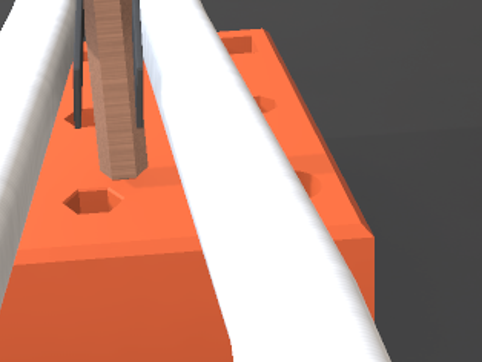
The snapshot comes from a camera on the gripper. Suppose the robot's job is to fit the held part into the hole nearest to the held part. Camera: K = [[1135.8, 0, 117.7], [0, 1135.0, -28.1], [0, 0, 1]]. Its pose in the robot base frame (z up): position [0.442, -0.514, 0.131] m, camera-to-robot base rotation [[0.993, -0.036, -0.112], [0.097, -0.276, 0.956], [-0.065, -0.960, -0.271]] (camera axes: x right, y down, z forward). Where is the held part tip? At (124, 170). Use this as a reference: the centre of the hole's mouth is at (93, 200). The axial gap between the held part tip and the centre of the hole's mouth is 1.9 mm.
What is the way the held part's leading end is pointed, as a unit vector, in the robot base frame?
[0.02, 0.04, -1.00]
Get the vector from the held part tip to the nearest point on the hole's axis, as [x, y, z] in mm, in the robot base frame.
[-4.9, -8.0, 0.0]
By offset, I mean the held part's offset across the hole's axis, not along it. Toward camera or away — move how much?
7.2 mm toward the camera.
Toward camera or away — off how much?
7.2 mm away from the camera.
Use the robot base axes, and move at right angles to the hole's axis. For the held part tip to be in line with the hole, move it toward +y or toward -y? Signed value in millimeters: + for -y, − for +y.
8.0
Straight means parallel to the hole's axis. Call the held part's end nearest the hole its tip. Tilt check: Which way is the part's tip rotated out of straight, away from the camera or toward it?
The tip is rotated 2° away from the camera.
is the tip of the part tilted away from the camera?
yes
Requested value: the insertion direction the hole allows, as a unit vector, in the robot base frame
[0.00, 0.00, -1.00]
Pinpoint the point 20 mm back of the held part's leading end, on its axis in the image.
(114, 70)
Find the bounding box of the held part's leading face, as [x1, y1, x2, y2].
[101, 159, 146, 181]
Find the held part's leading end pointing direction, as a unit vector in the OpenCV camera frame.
[0.09, 0.95, 0.31]
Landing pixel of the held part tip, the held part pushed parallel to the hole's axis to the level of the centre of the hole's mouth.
(124, 179)
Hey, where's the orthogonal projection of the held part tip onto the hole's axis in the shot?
(92, 190)
